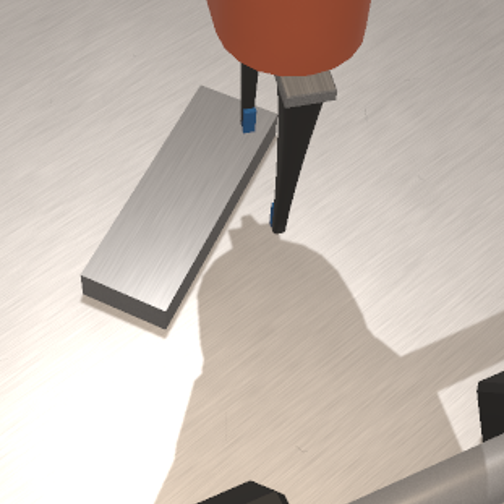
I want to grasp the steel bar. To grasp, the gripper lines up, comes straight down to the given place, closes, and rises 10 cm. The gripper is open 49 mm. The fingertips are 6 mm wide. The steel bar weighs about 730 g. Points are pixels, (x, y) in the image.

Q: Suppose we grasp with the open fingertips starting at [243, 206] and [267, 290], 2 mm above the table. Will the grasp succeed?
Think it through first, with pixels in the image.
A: Way in: a finger hits the steel bar at [238, 183].
Answer: No.
